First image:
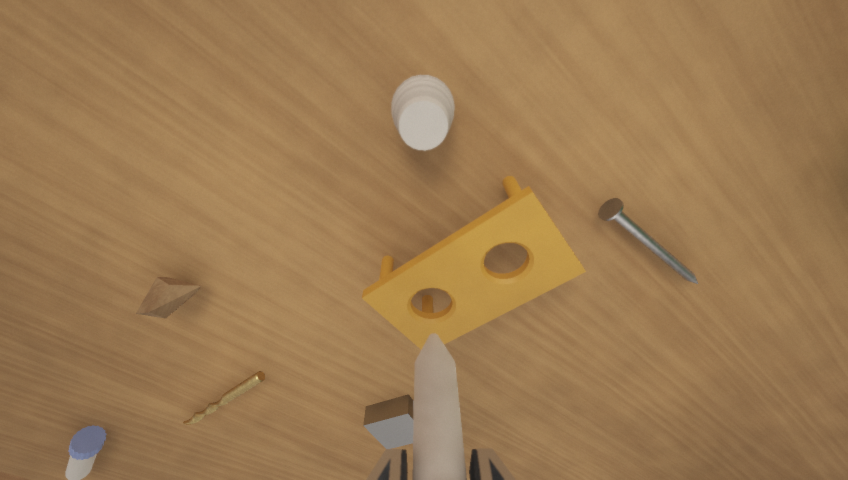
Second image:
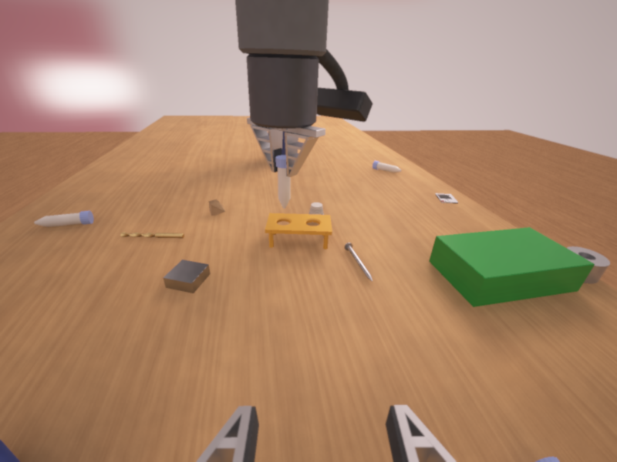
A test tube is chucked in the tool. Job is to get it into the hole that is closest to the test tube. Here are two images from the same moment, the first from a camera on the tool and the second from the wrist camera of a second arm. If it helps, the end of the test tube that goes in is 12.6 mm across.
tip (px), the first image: (433, 336)
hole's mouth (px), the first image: (431, 306)
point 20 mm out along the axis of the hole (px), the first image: (433, 350)
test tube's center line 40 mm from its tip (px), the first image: (439, 467)
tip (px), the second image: (284, 207)
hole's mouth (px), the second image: (283, 221)
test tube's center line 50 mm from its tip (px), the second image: (283, 162)
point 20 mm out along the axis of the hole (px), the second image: (283, 204)
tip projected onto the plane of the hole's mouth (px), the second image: (284, 220)
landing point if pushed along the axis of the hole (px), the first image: (432, 303)
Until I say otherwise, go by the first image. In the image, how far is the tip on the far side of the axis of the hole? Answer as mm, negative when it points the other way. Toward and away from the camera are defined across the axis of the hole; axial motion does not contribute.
-1.4
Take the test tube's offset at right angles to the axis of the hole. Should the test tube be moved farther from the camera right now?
Yes
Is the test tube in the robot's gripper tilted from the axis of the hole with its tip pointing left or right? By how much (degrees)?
0°
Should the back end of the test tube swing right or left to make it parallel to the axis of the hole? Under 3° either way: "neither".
neither
